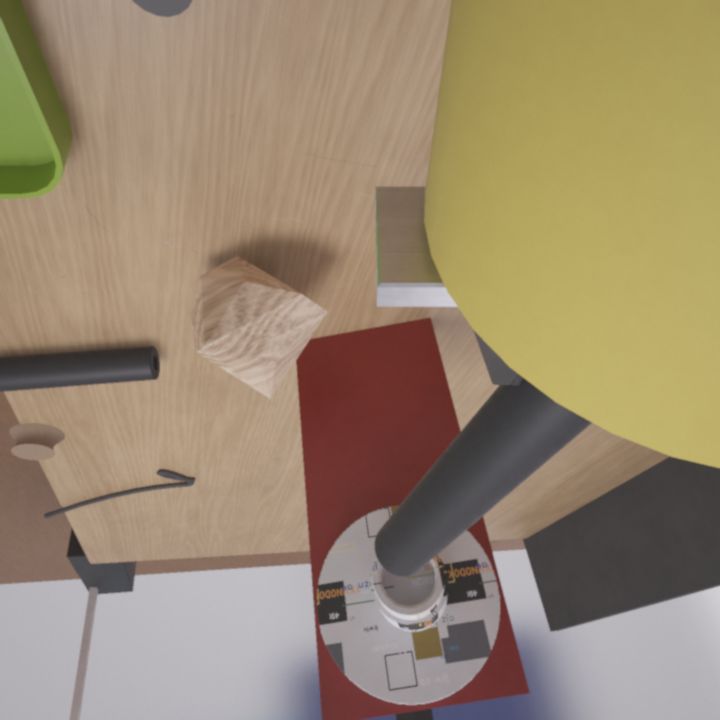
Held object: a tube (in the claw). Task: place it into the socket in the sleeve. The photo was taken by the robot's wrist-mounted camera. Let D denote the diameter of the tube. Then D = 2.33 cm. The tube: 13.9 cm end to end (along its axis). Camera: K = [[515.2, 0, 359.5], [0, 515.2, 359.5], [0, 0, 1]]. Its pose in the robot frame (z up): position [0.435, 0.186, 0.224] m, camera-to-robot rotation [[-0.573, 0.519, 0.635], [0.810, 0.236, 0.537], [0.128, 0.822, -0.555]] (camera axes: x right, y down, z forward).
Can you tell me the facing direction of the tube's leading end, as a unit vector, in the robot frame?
[0.94, 0.32, 0.05]

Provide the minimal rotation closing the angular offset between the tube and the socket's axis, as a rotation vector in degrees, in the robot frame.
[-2, 2, 23]

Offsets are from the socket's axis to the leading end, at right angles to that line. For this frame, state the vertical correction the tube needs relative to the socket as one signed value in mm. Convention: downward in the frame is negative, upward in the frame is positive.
-7 mm

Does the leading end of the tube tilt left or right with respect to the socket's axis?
left

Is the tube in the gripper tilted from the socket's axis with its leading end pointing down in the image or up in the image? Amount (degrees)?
down, 6°

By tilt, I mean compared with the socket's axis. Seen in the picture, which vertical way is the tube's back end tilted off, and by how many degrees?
Up, 6°
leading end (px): (400, 548)
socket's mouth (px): (407, 575)
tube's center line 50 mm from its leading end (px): (446, 501)
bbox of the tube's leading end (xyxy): [374, 522, 425, 576]
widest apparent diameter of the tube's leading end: 57 px
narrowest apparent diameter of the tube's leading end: 48 px
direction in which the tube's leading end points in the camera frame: [-0.27, 0.61, 0.75]
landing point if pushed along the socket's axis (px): (402, 558)
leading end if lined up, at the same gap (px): (405, 566)
